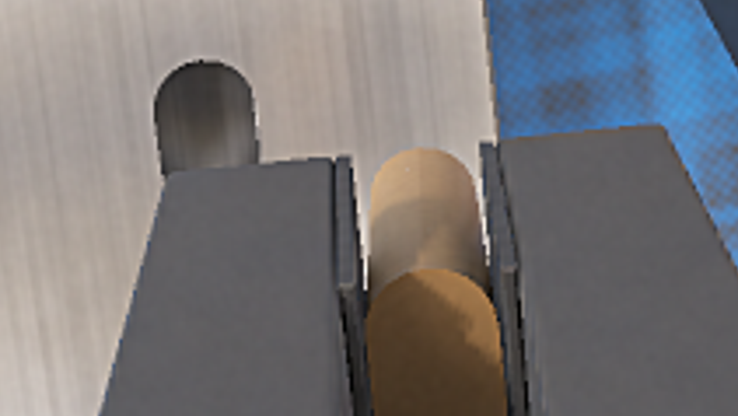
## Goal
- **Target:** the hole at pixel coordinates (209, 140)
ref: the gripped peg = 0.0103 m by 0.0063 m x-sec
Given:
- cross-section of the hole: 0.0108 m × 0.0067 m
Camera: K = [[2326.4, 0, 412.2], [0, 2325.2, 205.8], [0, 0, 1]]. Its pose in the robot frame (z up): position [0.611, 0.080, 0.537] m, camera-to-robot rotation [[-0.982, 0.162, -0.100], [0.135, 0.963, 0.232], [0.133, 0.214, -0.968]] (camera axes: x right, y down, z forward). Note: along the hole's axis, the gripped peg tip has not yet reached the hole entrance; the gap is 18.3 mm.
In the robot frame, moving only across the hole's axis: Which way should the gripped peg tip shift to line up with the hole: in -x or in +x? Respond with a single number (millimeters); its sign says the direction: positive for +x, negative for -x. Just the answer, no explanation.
11.4
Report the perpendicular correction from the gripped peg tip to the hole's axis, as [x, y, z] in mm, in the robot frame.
[11.4, -3.9, 0.0]
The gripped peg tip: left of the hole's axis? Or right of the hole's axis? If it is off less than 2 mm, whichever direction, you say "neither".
right
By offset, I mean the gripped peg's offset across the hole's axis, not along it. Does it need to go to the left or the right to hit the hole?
left
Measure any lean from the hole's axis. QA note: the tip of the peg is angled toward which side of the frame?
Right
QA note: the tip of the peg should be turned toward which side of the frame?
Left
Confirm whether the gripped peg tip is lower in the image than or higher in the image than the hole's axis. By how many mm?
lower, 2.4 mm
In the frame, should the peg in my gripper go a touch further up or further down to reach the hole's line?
up
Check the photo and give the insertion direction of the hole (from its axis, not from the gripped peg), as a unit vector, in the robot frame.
[0.00, 0.00, -1.00]
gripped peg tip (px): (427, 233)
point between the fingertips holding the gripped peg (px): (431, 317)
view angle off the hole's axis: 11°
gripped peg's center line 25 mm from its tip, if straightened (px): (499, 349)
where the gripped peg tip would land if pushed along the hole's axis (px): (388, 171)
